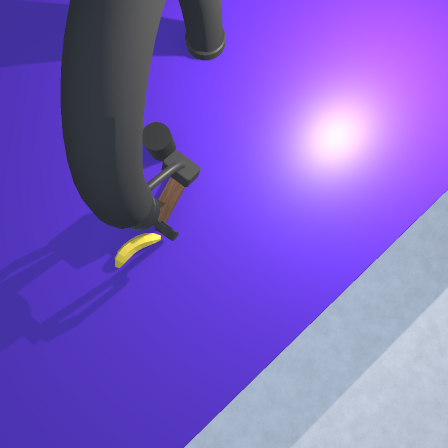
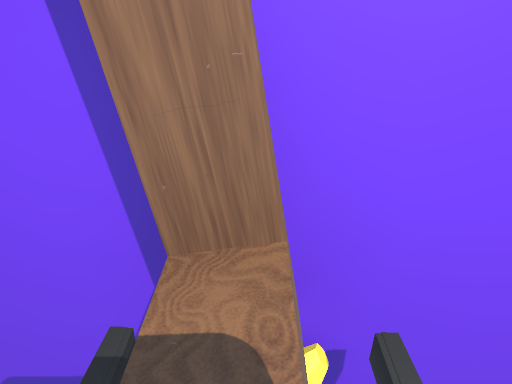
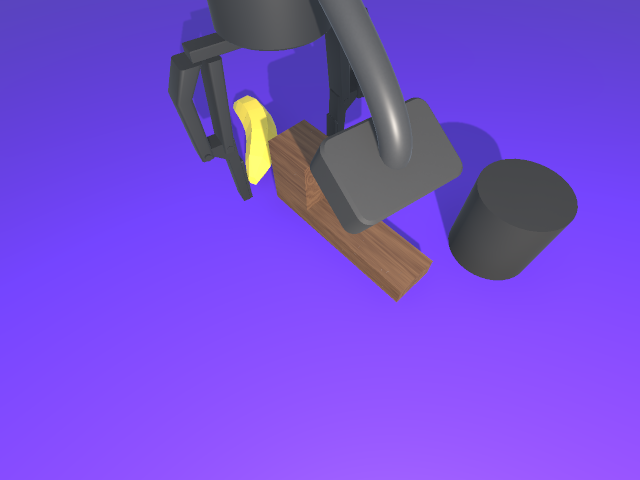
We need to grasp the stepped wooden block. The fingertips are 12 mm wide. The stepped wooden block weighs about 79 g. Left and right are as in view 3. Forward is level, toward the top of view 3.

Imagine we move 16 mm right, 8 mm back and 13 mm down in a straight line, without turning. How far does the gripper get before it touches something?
All the way
